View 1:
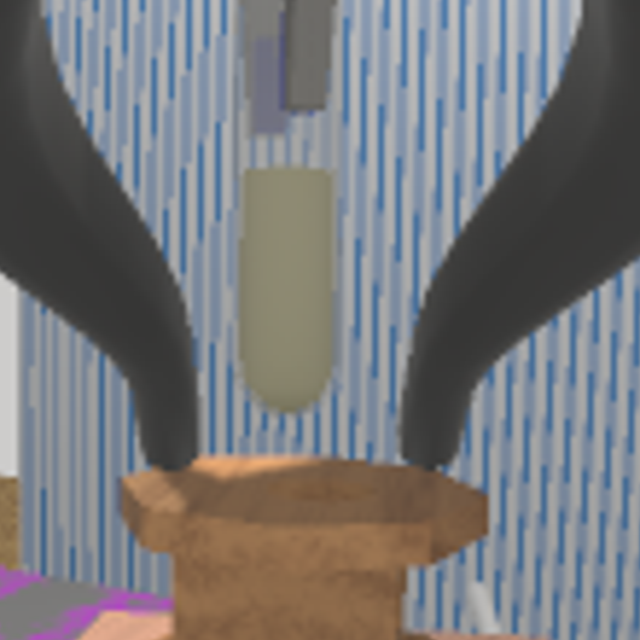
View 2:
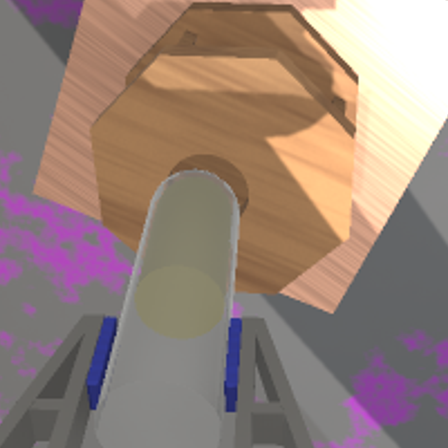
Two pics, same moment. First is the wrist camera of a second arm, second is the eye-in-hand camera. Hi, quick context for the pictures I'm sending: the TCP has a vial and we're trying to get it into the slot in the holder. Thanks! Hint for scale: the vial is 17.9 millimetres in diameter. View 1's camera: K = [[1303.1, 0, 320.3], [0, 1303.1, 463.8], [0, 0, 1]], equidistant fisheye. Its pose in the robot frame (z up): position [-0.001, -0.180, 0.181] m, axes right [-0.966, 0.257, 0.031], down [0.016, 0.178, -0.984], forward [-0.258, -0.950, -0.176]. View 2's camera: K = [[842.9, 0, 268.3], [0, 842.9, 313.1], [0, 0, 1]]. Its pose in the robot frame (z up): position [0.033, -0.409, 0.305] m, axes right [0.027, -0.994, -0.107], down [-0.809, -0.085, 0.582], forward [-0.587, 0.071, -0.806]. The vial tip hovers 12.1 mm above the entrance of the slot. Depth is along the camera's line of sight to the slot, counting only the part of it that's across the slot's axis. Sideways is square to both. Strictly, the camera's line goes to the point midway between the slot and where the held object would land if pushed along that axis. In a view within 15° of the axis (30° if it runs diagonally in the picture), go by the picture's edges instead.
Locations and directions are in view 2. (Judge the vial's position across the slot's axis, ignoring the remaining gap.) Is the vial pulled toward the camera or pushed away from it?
pulled
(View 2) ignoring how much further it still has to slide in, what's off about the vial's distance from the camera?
it's too close
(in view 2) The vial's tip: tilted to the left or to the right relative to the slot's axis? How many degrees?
Left, 5 degrees
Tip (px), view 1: (286,416)
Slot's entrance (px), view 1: (320,490)
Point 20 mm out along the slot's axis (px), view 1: (324,367)
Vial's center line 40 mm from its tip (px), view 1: (288,166)
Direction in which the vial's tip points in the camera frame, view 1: [-0.01, 1.00, 0.09]
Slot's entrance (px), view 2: (207,192)
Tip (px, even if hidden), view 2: (198,194)
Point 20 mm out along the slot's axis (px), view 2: (191,238)
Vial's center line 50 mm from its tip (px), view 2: (172,343)
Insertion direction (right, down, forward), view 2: [0.11, -0.58, 0.81]
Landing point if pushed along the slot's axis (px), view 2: (207,168)
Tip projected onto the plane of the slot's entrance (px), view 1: (284,490)
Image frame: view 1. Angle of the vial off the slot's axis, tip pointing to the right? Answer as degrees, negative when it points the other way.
1
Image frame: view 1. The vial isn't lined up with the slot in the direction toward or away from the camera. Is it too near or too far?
Too near
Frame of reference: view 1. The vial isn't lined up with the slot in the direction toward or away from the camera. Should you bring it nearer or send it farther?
Farther
